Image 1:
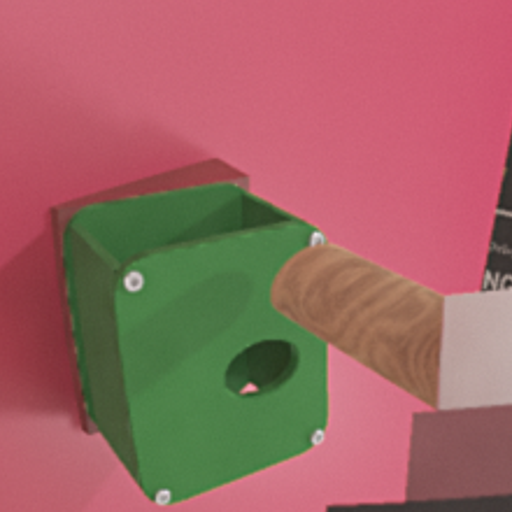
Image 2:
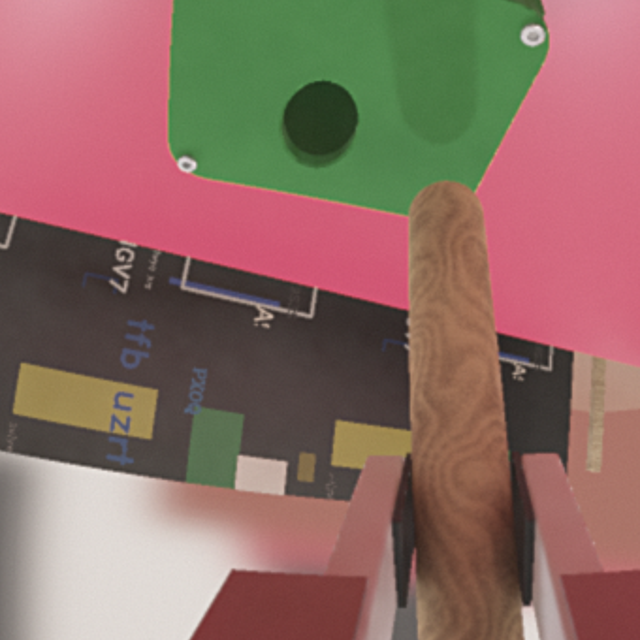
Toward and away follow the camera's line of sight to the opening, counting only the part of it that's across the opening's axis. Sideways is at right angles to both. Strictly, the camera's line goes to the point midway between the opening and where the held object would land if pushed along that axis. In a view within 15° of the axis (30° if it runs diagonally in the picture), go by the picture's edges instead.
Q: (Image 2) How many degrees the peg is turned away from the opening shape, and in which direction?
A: 20° counterclockwise
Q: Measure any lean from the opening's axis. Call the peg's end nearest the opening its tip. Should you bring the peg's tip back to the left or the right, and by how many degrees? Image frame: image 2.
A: The right, 2°
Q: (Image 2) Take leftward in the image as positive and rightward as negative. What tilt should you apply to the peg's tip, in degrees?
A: -2°
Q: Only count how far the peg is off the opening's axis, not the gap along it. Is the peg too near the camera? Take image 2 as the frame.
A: No
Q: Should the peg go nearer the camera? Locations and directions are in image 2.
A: Yes
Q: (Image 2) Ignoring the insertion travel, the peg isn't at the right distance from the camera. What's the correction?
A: Bring it closer to the camera.
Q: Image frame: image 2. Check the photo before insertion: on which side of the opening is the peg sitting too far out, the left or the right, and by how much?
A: The right, 31 mm
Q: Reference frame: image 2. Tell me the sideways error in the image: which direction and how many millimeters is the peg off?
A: Right, 31 mm
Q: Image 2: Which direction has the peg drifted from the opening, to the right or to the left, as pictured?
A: It has drifted to the right.
